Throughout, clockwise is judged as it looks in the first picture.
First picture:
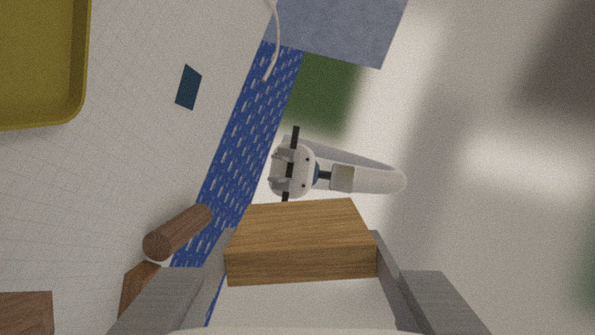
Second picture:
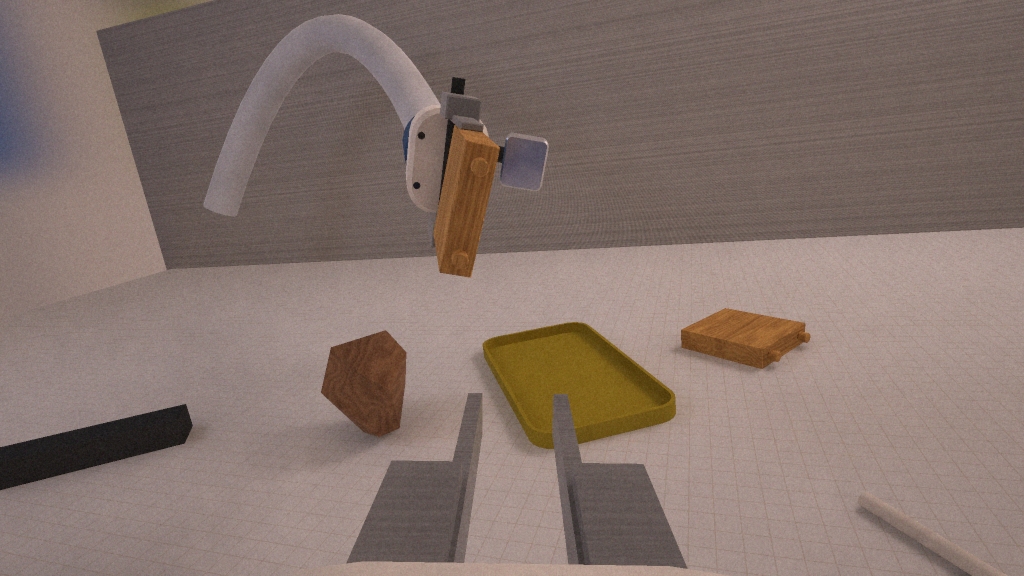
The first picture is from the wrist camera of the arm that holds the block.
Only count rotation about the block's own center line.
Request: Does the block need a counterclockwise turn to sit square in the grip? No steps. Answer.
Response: No
